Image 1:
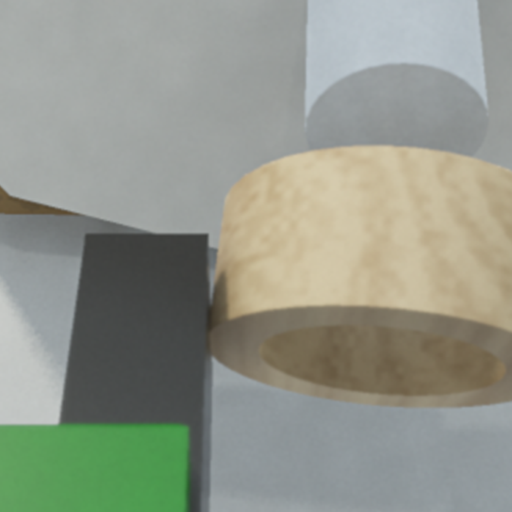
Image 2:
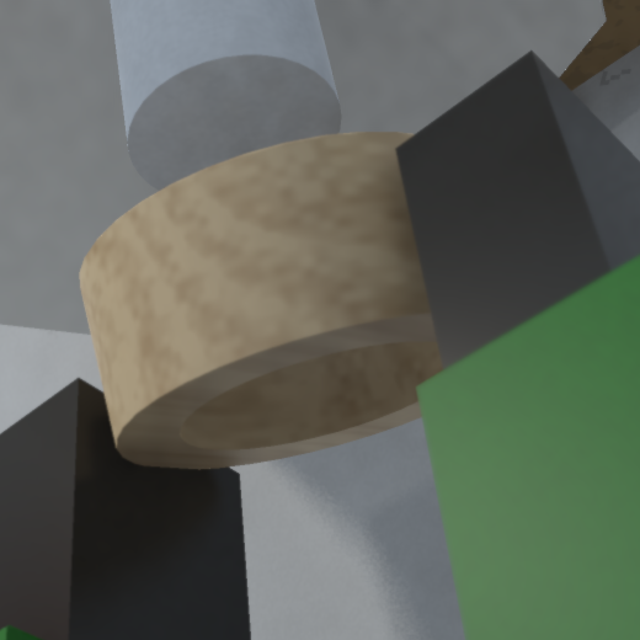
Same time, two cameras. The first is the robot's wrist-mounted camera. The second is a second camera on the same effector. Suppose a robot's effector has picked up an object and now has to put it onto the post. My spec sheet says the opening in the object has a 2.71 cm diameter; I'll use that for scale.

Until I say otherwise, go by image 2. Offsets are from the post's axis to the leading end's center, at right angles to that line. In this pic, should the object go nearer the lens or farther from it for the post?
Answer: Nearer
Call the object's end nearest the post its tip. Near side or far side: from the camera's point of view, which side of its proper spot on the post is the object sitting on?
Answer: Far side
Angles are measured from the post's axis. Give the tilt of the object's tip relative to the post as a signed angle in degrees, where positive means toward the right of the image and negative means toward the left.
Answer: -5°
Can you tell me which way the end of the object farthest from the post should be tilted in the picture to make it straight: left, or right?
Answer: Left
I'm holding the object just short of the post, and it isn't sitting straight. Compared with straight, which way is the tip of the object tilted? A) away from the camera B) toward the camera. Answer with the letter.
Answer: B
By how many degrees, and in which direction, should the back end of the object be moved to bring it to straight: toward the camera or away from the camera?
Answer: 14°, toward the camera
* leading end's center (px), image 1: (391, 224)
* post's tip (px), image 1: (395, 129)
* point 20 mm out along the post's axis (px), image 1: (400, 269)
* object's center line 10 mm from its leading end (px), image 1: (384, 306)
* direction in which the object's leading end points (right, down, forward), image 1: [0.12, -0.95, 0.29]
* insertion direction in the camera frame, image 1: [0.05, -0.85, 0.52]
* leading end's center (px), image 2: (276, 238)
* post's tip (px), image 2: (234, 134)
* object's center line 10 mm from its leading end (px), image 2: (303, 332)
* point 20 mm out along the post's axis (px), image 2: (264, 298)
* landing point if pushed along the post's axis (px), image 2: (259, 153)
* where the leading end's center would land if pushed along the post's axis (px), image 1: (389, 153)
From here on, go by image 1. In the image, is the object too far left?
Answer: Yes
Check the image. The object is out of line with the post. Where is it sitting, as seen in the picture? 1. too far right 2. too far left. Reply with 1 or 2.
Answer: 2
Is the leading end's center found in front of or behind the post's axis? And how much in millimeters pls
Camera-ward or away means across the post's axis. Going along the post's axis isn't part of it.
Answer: 4 mm behind
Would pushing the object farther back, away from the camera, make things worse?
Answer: Yes
